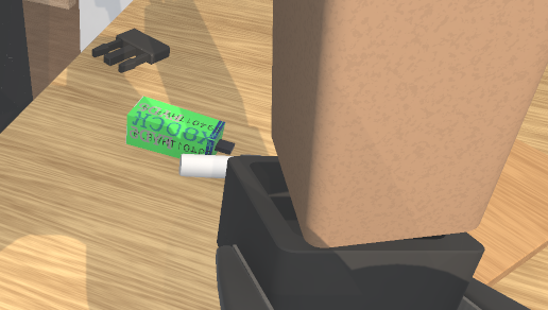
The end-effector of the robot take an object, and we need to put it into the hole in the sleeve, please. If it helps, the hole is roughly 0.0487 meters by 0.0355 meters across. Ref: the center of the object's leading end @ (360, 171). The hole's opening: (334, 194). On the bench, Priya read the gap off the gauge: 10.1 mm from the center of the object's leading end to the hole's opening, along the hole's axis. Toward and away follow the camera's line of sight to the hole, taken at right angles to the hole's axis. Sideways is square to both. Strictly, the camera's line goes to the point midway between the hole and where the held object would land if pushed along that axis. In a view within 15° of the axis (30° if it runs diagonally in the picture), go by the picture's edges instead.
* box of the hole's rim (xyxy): [246, 161, 454, 239]
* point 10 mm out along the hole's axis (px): (343, 158)
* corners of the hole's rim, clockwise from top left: (246, 161), (360, 161), (454, 239), (297, 239)
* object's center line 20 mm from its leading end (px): (372, 97)
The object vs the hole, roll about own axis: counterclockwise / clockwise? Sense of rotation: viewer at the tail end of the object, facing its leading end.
clockwise
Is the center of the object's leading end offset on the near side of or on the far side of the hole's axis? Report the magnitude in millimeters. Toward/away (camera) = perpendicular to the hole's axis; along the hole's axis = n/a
7.4 mm to the near side
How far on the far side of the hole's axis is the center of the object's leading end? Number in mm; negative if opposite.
-7.4
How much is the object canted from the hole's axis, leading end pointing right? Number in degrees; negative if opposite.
+4.8
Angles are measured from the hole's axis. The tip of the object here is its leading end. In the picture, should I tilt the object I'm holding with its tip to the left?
Yes
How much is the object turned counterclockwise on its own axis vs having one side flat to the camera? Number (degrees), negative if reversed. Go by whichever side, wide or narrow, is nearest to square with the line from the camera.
+21.2
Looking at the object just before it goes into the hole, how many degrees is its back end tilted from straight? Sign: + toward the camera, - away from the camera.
+18.6°
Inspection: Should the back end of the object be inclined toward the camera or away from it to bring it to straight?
The back end should be inclined 18.6° away from the camera.
